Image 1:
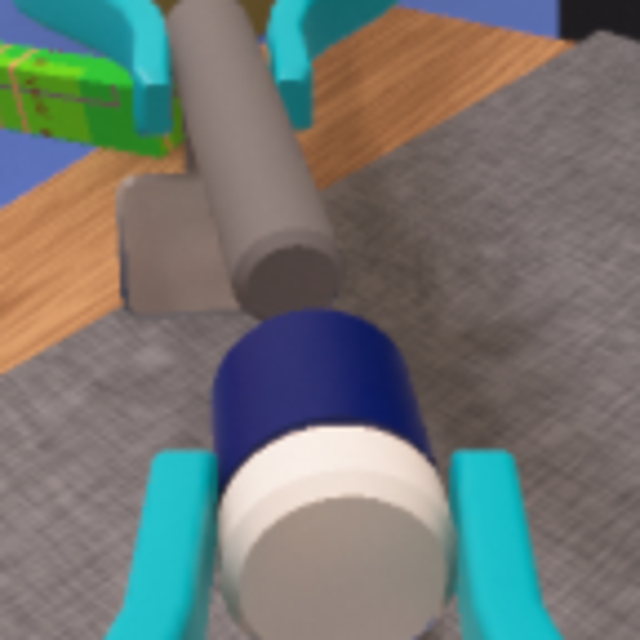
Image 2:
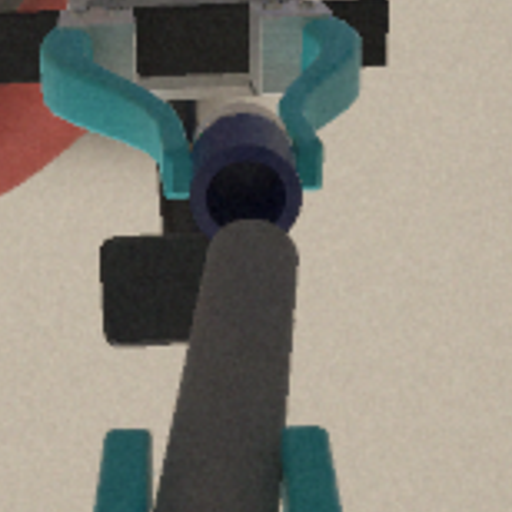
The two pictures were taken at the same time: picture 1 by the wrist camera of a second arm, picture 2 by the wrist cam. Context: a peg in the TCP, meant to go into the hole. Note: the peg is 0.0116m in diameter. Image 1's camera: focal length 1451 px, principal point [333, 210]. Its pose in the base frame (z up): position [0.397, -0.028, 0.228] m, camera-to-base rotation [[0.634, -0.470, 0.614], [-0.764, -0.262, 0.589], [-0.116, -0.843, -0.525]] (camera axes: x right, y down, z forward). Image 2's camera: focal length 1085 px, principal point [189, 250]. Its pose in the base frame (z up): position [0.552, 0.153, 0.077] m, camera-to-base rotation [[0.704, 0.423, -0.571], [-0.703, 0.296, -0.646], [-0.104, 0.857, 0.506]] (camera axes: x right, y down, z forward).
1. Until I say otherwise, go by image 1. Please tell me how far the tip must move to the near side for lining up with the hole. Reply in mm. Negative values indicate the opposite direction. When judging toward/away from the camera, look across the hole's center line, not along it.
+1.6

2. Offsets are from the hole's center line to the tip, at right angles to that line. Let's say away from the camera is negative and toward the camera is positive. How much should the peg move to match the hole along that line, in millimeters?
+1.6 mm

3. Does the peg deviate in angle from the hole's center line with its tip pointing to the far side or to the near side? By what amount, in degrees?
9 degrees to the far side

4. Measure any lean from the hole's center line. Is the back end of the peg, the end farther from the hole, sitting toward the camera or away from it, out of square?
Toward the camera

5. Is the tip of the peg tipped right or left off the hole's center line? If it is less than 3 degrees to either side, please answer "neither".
right

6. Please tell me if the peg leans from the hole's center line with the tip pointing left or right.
right

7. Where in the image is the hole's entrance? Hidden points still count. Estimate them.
[312, 398]

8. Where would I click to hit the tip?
[291, 284]

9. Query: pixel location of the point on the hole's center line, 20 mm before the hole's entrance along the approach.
[293, 288]

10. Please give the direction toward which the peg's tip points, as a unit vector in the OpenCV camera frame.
[0.22, 0.53, -0.82]

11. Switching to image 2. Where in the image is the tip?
[253, 253]

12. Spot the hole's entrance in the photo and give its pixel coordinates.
[246, 198]

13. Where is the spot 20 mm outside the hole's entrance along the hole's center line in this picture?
[251, 252]

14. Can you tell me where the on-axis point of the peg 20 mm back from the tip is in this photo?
[240, 347]

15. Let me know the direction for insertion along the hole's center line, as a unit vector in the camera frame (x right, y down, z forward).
[0.01, -0.40, 0.92]

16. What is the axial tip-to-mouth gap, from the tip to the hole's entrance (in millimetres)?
23.8

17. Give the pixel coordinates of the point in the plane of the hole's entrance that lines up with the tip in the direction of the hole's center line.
[247, 188]

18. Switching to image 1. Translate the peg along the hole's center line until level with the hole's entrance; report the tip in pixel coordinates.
[313, 413]

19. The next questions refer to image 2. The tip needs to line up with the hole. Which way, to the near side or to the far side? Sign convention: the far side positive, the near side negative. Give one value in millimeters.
+1.5

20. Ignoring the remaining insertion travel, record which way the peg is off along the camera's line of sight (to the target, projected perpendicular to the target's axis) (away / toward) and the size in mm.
Toward, 1.5 mm
